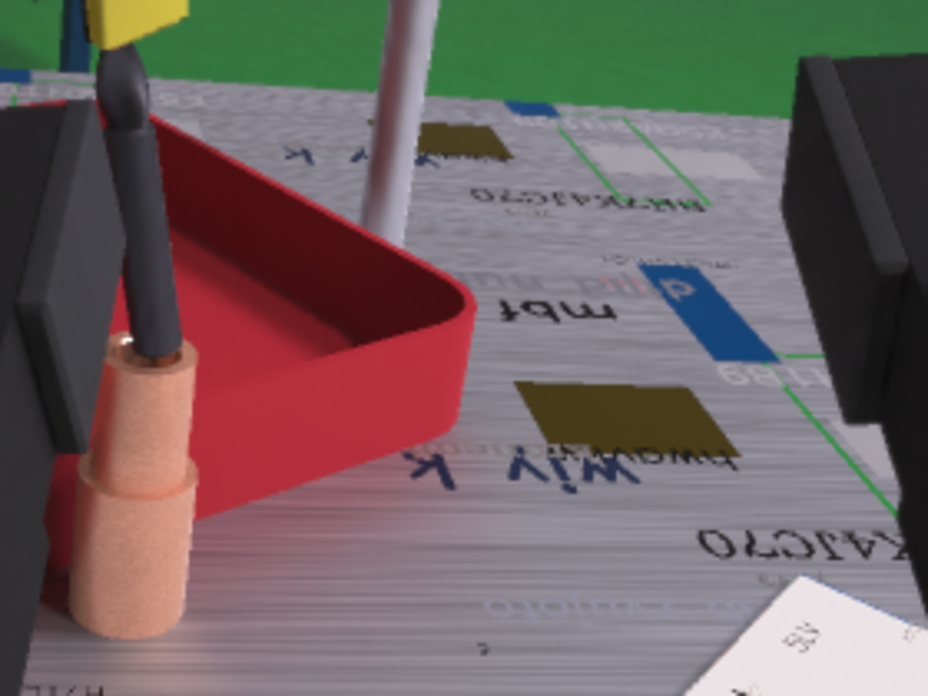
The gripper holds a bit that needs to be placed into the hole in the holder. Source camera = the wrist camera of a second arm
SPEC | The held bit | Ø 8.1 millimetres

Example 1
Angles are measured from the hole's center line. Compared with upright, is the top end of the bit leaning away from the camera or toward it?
away

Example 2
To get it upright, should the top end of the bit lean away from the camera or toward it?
toward
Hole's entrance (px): (148,352)
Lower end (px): (158,350)
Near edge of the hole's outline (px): (146,367)
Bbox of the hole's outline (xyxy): [115, 337, 180, 367]
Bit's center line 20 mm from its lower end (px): (142,232)
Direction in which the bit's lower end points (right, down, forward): [0.10, 0.93, 0.35]
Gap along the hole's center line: 2 mm
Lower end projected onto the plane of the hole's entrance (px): (157,361)
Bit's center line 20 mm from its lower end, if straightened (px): (168,234)
